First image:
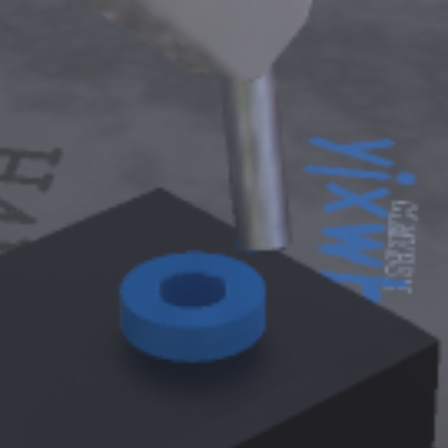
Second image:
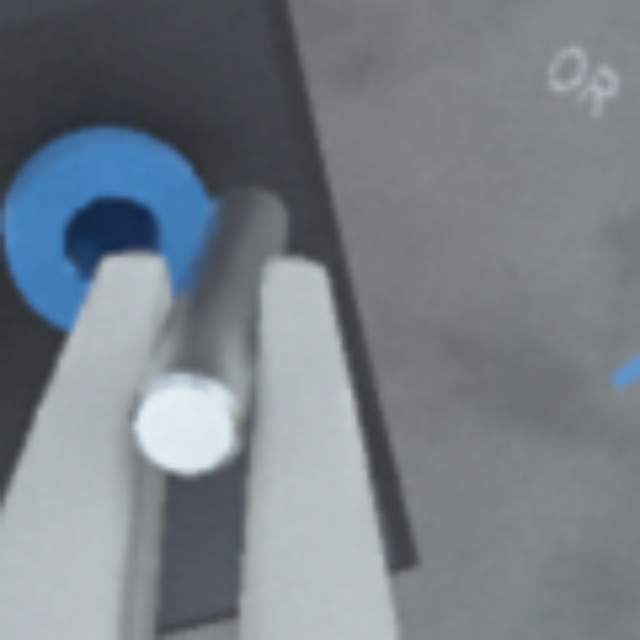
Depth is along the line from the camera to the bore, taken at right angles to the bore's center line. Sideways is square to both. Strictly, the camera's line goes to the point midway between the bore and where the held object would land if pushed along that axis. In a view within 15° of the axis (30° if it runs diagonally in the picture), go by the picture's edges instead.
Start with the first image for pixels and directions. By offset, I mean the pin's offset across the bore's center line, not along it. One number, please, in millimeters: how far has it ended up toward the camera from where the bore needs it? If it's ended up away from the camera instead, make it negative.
+5 mm

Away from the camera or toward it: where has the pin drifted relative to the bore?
Toward it

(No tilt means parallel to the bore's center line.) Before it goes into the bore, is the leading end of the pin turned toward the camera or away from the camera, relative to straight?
toward

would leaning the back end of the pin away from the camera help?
no

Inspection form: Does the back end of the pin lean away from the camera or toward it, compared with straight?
The back end leans 15° away from the camera.

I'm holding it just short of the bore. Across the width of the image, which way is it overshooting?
To the right.

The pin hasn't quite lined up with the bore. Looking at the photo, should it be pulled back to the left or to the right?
It should be pulled back to the left.

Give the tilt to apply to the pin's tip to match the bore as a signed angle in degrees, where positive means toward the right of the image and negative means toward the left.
-5°

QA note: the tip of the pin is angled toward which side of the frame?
Right

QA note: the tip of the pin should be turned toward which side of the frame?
Left
